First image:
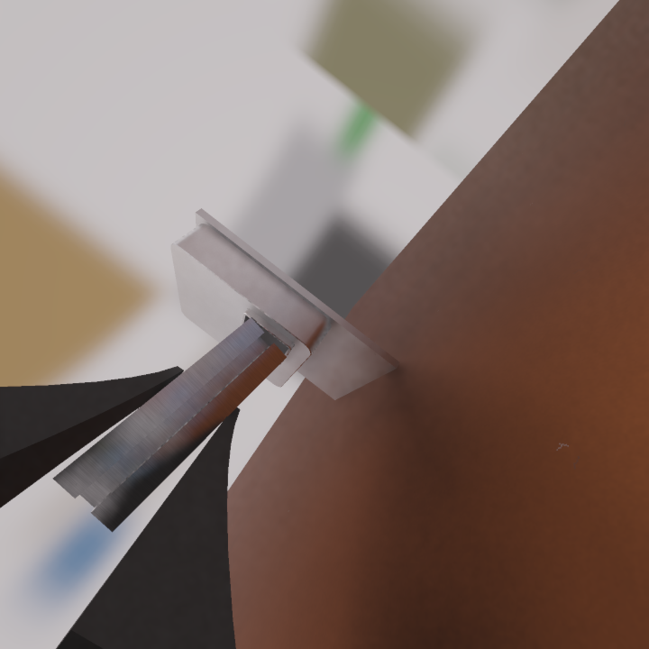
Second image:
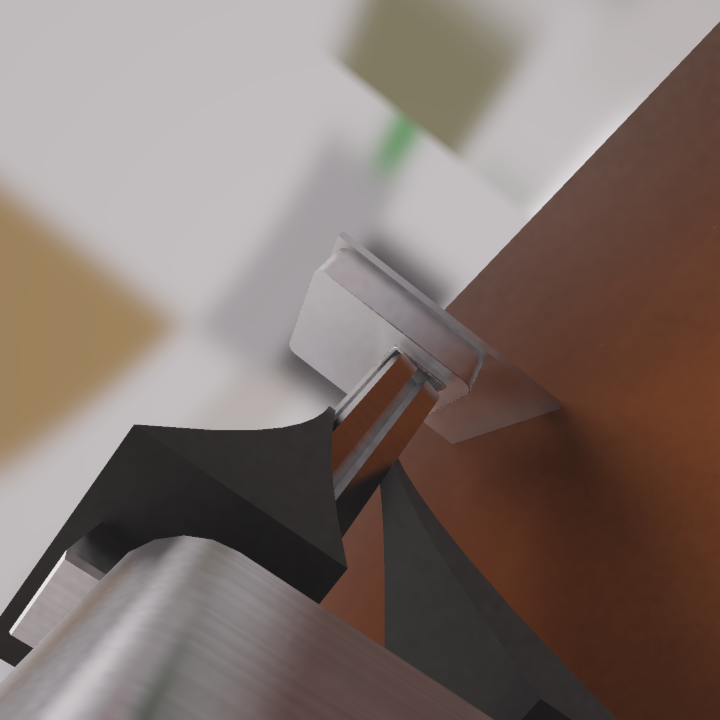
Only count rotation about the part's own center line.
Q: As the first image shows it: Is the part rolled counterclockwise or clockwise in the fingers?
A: clockwise
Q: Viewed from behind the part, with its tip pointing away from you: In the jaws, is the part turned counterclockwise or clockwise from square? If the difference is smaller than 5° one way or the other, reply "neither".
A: clockwise
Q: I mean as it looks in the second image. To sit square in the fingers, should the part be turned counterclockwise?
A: yes
